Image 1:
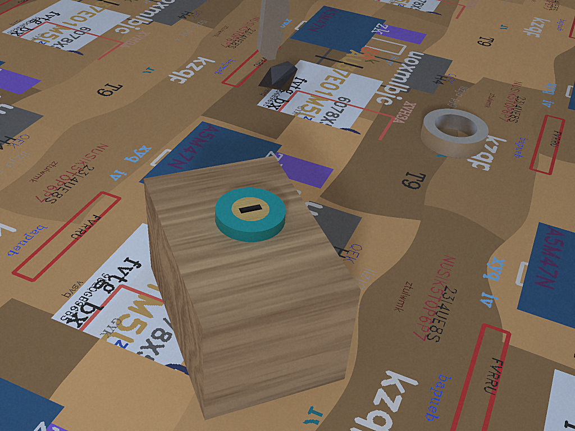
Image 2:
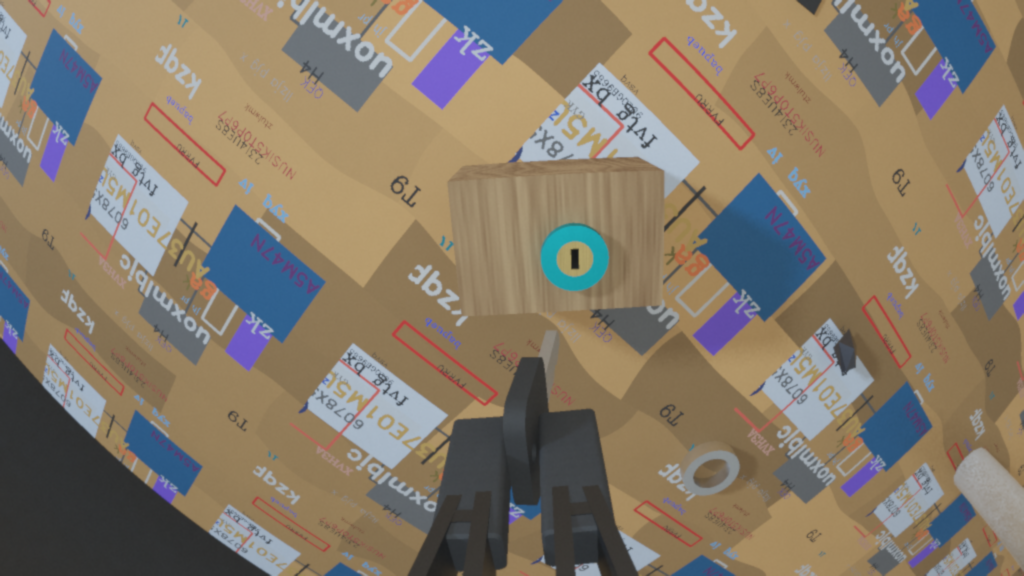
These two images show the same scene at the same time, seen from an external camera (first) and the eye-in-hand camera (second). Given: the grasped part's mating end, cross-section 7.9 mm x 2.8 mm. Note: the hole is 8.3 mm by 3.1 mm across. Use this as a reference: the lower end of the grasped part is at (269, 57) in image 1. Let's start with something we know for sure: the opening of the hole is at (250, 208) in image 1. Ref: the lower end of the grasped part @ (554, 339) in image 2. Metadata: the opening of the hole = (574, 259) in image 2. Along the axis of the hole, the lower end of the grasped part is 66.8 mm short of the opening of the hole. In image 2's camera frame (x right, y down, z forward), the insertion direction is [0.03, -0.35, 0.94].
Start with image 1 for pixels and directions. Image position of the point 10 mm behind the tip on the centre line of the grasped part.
(273, 28)
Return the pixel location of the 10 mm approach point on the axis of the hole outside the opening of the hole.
(251, 187)
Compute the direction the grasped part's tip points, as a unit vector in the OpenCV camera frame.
[-0.12, 0.66, 0.74]
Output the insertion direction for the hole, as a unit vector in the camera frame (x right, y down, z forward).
[-0.06, 0.77, 0.64]
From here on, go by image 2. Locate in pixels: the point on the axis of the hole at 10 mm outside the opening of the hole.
(577, 267)
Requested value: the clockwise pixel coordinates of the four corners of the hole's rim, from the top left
(570, 248), (578, 248), (579, 269), (571, 269)
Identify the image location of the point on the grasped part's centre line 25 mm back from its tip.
(540, 390)
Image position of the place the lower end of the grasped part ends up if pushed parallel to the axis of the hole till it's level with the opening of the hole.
(545, 261)
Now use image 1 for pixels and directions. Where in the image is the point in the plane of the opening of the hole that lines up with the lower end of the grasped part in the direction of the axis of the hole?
(261, 227)
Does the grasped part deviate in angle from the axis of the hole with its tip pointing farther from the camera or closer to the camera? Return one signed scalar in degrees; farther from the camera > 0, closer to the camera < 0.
9
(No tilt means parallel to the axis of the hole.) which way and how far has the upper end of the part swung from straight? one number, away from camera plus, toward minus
-9°
